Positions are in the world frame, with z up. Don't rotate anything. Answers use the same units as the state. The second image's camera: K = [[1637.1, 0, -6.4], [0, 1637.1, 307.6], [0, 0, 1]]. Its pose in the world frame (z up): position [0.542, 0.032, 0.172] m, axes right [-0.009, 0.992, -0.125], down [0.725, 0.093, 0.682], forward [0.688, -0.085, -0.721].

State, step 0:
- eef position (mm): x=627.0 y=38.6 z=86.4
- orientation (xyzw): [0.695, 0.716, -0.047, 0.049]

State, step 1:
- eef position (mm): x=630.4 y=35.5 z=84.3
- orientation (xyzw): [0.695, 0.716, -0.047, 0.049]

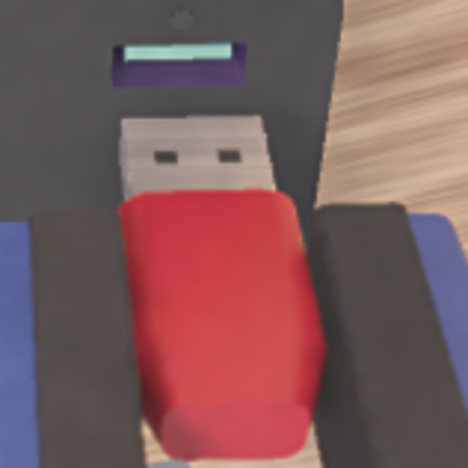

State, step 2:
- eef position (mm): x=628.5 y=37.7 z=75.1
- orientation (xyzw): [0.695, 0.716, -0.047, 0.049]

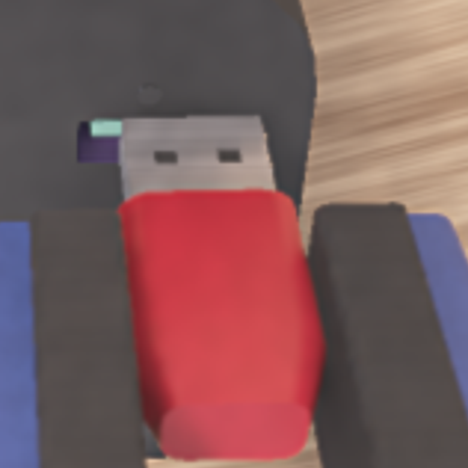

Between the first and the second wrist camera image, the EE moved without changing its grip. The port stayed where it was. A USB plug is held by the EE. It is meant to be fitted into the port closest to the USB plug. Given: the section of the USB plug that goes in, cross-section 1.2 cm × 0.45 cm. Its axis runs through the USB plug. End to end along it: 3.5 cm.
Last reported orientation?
[0.695, 0.716, -0.047, 0.049]
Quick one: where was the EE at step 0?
x=627.0 y=38.6 z=86.4
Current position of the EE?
x=628.5 y=37.7 z=75.1
